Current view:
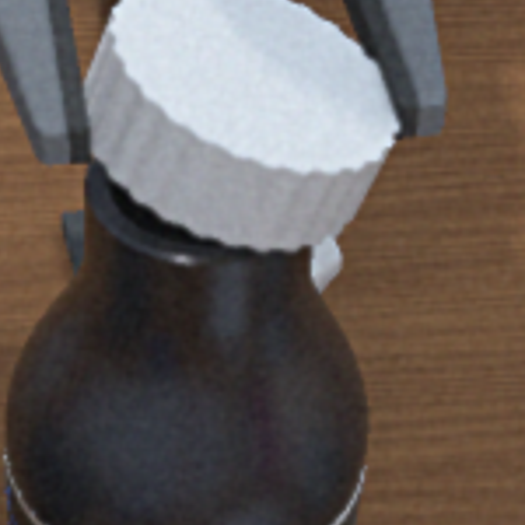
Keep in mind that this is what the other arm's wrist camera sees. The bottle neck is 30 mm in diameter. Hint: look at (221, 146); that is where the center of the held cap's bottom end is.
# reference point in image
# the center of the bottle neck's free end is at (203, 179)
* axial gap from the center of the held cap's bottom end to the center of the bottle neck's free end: 12.1 mm

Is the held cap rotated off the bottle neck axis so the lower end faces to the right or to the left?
left

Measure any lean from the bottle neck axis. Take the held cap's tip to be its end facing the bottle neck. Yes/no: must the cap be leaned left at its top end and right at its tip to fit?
yes
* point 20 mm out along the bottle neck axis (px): (211, 54)
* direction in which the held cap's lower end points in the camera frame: [-0.38, 0.71, 0.59]
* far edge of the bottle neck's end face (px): (208, 107)
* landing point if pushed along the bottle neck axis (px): (216, 220)
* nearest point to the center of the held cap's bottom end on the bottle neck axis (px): (208, 105)
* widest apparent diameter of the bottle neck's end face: 226 px
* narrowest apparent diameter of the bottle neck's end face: 149 px

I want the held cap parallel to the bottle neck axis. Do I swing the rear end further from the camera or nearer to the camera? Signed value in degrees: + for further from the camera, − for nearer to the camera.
-4

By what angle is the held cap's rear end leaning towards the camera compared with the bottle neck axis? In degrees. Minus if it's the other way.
-4

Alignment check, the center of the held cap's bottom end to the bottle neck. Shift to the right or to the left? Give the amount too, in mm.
left, 2.0 mm

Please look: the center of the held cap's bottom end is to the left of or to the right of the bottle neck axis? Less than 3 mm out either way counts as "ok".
ok
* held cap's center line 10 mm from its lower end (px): (251, 82)

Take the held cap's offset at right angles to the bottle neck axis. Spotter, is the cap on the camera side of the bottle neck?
Yes

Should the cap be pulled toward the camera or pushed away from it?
pushed
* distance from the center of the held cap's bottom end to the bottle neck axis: 7.7 mm
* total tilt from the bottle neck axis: 18 deg
